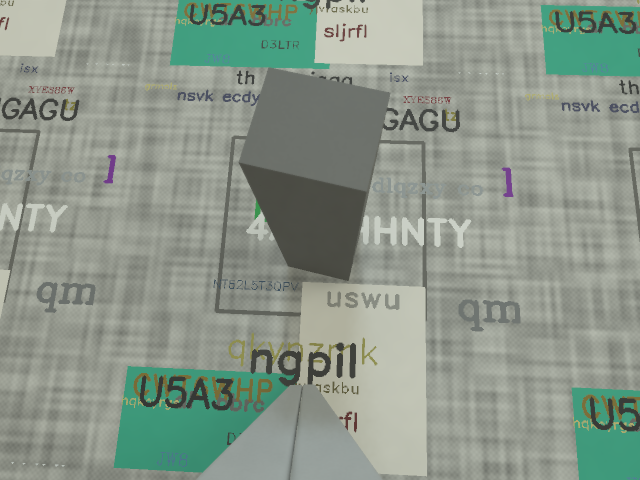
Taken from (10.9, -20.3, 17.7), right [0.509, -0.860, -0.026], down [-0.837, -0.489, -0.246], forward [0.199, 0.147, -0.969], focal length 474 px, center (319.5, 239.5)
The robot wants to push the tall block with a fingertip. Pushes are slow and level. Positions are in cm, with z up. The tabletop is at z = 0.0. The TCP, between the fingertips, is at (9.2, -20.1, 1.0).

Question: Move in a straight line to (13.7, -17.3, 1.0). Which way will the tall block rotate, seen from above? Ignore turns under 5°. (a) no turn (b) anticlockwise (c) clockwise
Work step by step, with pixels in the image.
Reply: The push goes from (303, 401) to (300, 247).
In the image, it goes mostly up.
The center of mass is at (321, 209). Projected to the push's height, it's at (324, 242).
The push's line passes left of the center of mass.
Pushing up, left of the center of mass, turns it clockwise.
Answer: c

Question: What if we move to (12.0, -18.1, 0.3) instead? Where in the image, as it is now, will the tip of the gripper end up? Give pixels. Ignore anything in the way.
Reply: (297, 300)

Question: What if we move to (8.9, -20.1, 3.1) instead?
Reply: (294, 416)
